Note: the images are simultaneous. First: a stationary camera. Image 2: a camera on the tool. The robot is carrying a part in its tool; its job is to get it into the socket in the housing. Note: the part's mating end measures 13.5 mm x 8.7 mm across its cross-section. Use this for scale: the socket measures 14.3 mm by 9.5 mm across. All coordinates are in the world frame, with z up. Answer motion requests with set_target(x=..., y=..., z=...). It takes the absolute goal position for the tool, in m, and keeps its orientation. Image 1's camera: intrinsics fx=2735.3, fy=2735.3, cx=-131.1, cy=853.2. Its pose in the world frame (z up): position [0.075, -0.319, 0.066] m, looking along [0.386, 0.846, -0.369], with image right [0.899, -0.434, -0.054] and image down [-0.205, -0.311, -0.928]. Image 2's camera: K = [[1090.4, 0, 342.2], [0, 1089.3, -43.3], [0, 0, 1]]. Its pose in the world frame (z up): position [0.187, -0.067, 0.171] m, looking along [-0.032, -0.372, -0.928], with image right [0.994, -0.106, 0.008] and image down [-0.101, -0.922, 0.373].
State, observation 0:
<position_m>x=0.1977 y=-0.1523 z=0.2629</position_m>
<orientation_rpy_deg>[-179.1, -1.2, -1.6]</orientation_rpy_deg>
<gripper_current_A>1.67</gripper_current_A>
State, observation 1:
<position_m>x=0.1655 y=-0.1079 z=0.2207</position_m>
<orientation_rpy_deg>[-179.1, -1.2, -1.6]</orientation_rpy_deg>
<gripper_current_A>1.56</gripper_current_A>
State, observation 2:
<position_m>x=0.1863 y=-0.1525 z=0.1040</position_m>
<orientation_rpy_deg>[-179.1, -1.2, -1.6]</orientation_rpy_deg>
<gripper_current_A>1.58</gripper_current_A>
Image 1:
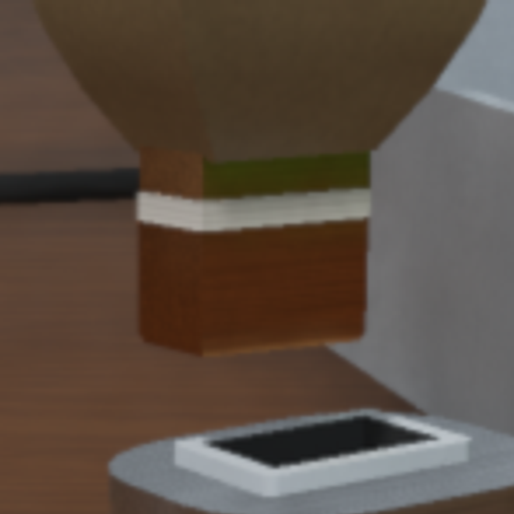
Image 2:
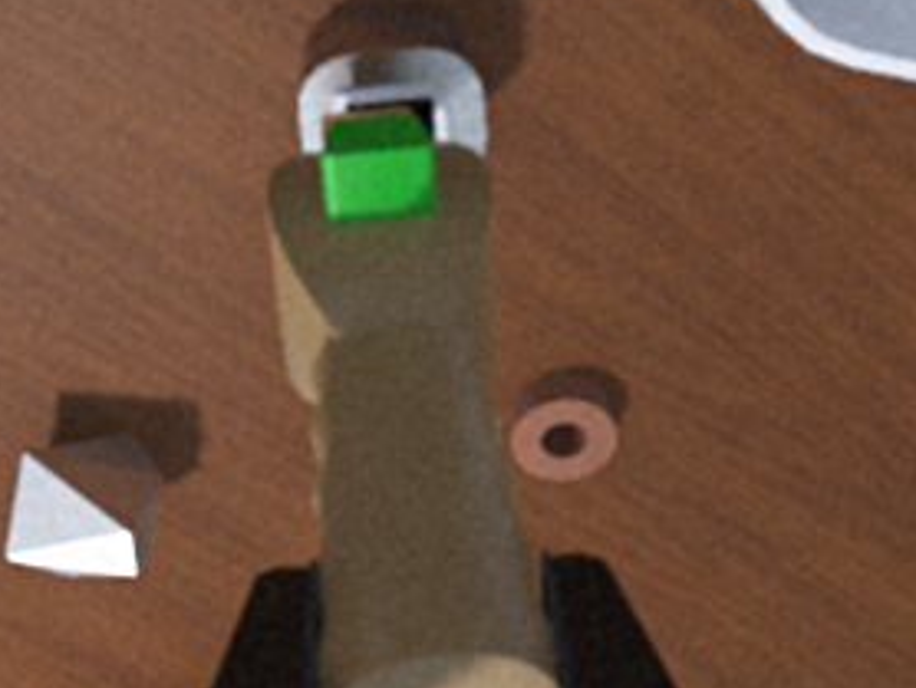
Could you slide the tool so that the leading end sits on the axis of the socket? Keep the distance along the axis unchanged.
set_target(x=0.1900, y=-0.1559, z=0.1040)

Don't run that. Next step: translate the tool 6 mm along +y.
set_target(x=0.1863, y=-0.1465, z=0.1040)

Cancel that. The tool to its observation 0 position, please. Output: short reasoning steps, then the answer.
Now at x=0.1863 y=-0.1525 z=0.1040
Move by x=0.0114 y=0.0002 z=0.1589
x: 0.1863 + 0.0114 = 0.1977
y: -0.1525 + 0.0002 = -0.1523
z: 0.1040 + 0.1589 = 0.2629
=> set_target(x=0.1977, y=-0.1523, z=0.2629)
